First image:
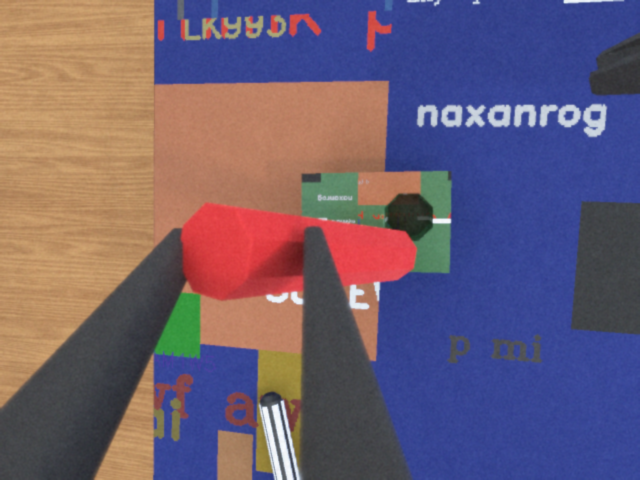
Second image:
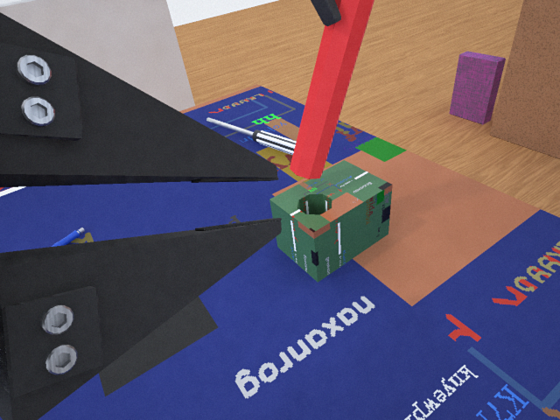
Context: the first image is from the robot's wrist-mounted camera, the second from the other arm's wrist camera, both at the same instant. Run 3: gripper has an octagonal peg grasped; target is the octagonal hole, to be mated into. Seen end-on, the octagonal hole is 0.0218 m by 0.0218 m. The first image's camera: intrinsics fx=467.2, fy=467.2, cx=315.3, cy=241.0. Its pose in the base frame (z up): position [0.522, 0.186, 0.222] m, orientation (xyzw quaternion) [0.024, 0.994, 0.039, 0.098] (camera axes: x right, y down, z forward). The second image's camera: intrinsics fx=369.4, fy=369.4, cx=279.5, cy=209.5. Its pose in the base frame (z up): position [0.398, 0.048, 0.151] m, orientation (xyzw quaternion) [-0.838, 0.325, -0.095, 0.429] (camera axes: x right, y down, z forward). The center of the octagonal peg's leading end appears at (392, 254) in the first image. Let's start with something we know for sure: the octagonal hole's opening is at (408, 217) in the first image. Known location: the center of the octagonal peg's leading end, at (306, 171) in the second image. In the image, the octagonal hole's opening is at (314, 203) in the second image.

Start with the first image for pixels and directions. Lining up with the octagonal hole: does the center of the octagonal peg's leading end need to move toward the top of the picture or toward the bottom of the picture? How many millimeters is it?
Up, 15 mm
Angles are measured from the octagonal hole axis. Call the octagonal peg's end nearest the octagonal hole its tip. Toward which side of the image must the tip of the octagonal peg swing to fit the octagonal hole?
Left
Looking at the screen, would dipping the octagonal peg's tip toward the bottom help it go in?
No
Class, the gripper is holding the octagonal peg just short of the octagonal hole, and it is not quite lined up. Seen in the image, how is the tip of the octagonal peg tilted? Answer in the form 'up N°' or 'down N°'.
down 6°
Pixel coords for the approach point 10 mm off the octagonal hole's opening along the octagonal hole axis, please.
(408, 218)
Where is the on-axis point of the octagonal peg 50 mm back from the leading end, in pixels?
(339, 253)
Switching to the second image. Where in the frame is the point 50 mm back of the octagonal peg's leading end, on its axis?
(326, 96)
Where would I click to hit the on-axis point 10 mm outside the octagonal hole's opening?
(313, 191)
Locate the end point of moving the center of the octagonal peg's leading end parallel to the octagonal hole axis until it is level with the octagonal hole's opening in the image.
(307, 189)
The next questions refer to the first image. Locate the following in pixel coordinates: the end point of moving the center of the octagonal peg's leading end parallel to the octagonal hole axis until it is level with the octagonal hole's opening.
(393, 250)
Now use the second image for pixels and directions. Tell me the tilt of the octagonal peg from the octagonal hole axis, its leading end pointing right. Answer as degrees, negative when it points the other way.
-19
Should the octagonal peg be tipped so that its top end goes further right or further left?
left
